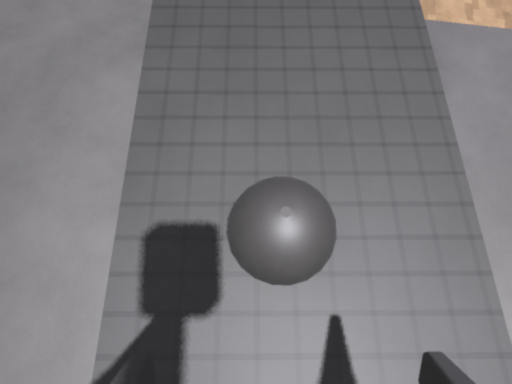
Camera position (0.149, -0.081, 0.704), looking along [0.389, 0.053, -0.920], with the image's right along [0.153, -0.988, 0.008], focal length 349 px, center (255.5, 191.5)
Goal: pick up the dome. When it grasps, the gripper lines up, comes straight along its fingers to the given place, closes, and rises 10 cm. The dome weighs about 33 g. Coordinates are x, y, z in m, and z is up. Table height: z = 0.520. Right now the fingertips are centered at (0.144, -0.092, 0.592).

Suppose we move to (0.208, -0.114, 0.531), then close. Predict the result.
A finger hits the dome on the way in.

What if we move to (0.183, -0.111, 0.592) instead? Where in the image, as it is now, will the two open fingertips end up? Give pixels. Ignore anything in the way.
(241, 243) and (474, 245)
